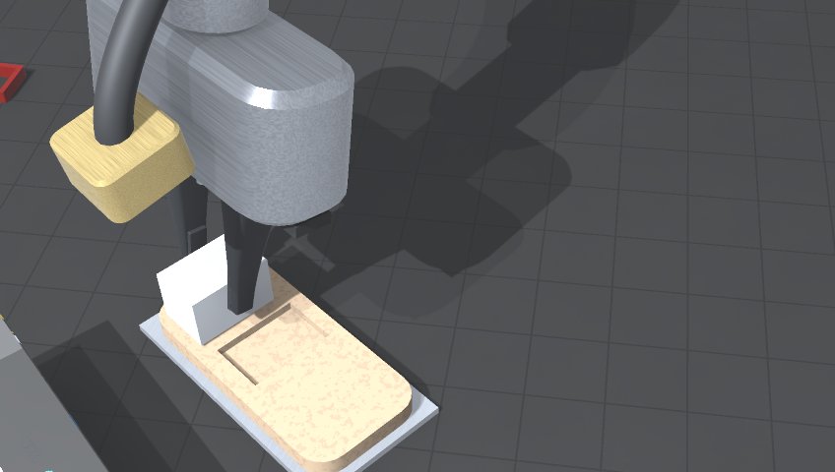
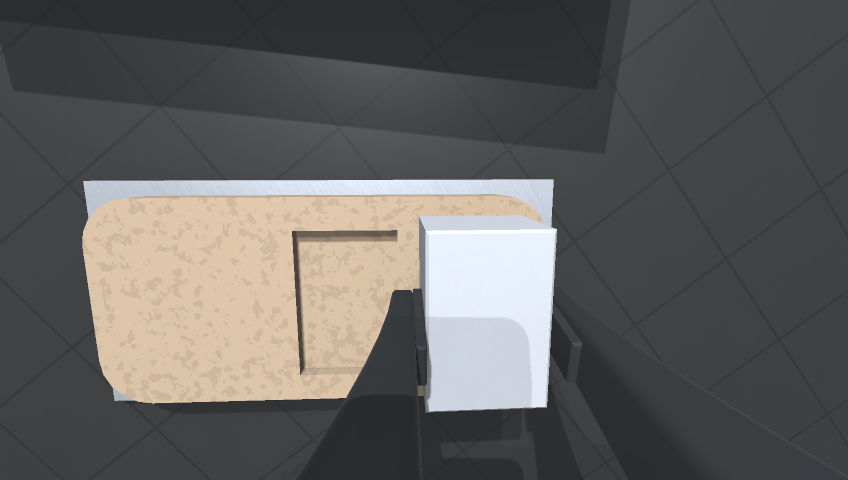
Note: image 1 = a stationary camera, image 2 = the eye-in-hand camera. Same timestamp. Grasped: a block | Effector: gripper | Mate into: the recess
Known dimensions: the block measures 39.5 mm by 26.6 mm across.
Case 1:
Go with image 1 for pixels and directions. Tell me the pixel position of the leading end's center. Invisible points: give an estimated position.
(220, 307)
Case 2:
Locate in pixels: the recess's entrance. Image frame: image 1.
(273, 342)
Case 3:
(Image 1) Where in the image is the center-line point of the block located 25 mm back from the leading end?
(212, 267)
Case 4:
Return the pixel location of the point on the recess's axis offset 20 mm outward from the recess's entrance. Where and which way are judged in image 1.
(267, 311)
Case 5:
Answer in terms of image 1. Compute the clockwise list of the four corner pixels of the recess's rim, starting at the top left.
(216, 350), (290, 302), (329, 335), (255, 385)
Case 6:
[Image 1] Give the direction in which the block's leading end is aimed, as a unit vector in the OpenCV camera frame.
[0.04, 0.73, 0.68]
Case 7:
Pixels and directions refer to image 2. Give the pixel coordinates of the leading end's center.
(468, 288)
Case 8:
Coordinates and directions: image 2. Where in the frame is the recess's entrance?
(347, 304)
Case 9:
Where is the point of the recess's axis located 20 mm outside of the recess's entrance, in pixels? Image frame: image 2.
(335, 334)
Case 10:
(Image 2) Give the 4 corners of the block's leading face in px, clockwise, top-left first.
(421, 218), (517, 217), (512, 353), (421, 356)
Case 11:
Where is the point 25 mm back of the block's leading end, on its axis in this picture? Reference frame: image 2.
(489, 323)
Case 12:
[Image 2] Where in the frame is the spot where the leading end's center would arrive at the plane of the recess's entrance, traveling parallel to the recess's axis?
(468, 287)
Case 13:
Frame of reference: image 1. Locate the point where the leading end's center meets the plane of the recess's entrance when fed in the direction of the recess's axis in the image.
(220, 308)
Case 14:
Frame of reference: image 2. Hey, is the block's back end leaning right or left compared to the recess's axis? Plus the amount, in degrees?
Right, 1 deg
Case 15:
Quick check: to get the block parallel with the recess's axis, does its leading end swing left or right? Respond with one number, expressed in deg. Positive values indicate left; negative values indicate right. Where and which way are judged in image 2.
-1
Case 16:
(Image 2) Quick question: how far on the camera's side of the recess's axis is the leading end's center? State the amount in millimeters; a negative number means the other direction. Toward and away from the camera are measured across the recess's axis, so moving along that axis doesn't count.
+3.6
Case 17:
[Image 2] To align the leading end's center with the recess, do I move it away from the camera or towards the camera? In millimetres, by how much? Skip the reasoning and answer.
Away, 3.6 mm
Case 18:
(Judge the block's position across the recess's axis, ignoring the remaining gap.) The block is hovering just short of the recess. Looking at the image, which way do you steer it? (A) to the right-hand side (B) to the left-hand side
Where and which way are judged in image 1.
A
